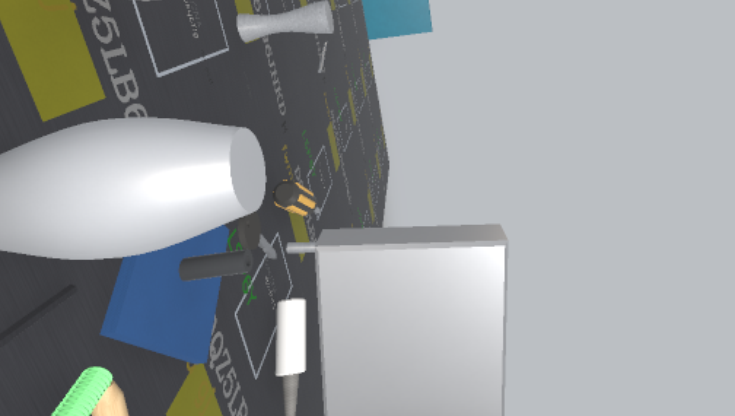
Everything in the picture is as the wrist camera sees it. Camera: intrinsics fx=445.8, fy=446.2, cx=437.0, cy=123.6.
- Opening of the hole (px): (248, 260)
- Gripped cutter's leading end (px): (287, 247)
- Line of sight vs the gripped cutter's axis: 75 degrees
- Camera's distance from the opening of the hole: 20.6 cm
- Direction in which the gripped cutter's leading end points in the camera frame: [-1.00, 0.01, -0.05]
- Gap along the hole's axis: 18 mm
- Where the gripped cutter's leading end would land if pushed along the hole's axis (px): (243, 254)
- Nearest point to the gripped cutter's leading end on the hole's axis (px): (291, 254)
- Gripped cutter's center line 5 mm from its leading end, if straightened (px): (299, 246)
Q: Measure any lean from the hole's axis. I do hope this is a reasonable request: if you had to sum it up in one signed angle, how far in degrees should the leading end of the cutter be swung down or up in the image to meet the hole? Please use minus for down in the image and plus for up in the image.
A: -6°
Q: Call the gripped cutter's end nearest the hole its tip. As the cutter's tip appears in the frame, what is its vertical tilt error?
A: Tip tilted up
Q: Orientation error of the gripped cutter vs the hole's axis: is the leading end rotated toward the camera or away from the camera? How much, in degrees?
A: Can't tell exactly from this view: somewhere between 13 degrees toward and 20 degrees away. A closer look or another angle would help.
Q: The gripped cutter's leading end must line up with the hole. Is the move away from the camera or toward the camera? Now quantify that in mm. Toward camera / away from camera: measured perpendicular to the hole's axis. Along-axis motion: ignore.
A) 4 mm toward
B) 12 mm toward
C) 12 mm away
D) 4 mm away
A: D
